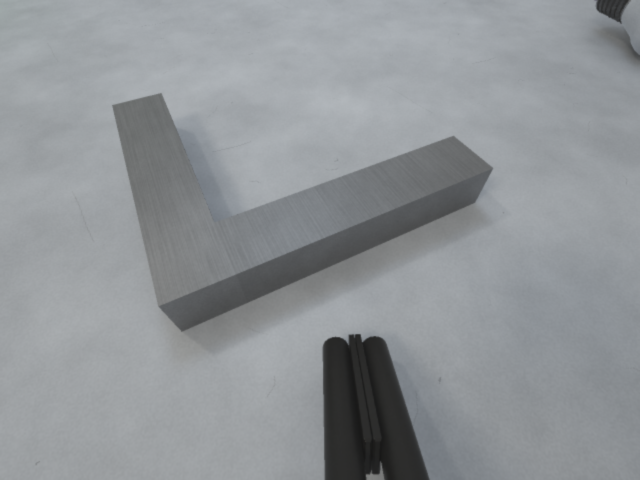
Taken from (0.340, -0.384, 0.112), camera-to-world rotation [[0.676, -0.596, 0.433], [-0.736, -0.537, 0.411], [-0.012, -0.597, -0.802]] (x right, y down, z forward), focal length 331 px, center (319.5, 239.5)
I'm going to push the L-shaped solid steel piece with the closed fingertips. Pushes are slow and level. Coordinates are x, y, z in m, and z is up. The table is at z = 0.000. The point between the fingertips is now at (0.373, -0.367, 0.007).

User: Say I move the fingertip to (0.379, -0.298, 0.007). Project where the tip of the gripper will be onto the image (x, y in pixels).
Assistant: (232, 223)

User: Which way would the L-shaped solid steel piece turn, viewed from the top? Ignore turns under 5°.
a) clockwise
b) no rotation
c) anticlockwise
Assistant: a
